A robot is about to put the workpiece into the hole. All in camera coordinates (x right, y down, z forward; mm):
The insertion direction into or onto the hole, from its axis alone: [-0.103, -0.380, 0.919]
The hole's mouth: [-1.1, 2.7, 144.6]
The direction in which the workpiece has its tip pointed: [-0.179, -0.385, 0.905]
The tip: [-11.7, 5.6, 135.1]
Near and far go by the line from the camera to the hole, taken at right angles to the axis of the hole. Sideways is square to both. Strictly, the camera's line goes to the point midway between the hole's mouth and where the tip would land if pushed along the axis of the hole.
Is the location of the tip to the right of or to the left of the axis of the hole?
Left

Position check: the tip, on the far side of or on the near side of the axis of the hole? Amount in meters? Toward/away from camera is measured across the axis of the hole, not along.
Near side, 0.002 m

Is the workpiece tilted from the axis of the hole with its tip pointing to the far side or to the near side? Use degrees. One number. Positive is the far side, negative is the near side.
-1

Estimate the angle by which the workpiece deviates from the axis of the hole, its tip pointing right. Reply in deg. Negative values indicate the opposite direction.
-4
